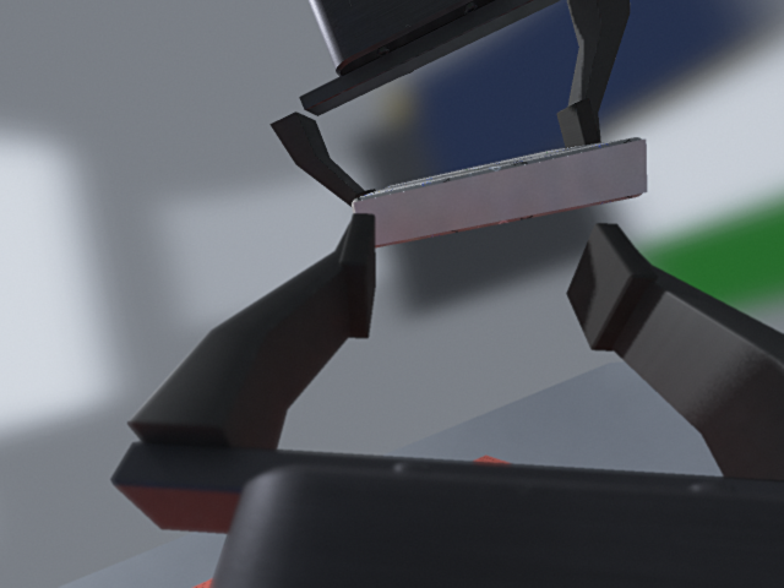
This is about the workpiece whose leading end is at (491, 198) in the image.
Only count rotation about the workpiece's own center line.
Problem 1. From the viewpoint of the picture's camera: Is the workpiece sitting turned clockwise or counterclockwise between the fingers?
clockwise
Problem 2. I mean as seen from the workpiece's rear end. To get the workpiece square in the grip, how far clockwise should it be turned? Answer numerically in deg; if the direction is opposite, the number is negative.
10
